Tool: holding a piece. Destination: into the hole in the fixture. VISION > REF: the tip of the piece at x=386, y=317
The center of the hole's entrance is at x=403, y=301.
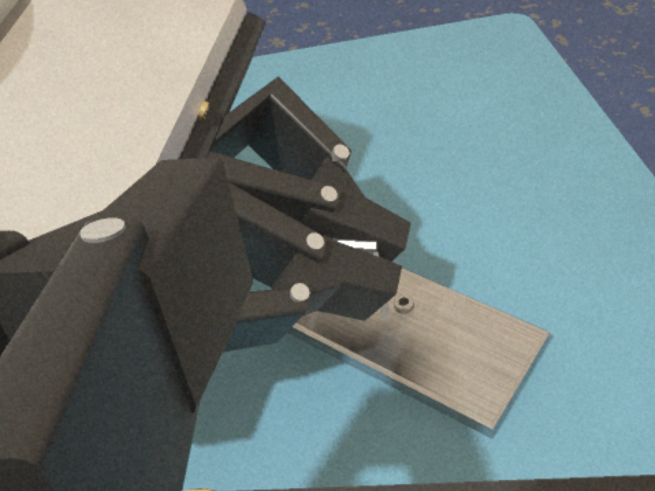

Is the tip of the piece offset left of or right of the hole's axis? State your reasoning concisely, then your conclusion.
Lower end at x=386, y=317, hole at x=403, y=301
Gap along the axis ≈ 2.6 mm
Pushed straight in, it lands at x=387, y=322
Its miss has a component of 19.0 px left
Scale that way ≈ 3.07 px/mm
Offset = 19.0 / 3.07 = 6.2 mm
So: left
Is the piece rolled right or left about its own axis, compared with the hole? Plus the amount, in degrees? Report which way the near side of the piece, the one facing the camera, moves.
Can't tell exactly from this view: somewhere between 16 degrees right and 59 degrees right. I'd look again from closer, or from another side.
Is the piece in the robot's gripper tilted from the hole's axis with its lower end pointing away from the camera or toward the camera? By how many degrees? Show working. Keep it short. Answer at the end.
If it were straight, the piece would be seen about 38° from end-on
It's seen about 39° from end-on
Its back end leans 39 - 38 = 1° away from the camera, so its lower end points toward the camera
So: toward, 1 degree
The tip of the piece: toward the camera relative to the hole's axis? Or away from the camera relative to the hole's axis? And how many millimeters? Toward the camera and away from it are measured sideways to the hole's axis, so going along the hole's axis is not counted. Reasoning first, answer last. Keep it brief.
Lower end at x=386, y=317, hole at x=403, y=301
Gap along the axis ≈ 2.6 mm
Pushed straight in, it lands at x=387, y=322
Its miss has a component of 17.9 px toward the camera
Scale that way ≈ 2.4 px/mm
Offset = 17.9 / 2.4 = 7.5 mm
So: toward, 7.5 mm
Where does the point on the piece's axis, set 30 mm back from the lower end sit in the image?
x=372, y=253
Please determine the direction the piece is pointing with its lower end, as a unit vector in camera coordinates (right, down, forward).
[0.05, 0.68, 0.73]
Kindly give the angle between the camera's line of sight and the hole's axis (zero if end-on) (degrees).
39 degrees
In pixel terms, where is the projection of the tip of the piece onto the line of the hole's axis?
x=402, y=296
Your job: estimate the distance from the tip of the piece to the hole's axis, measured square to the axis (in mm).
9.7 mm
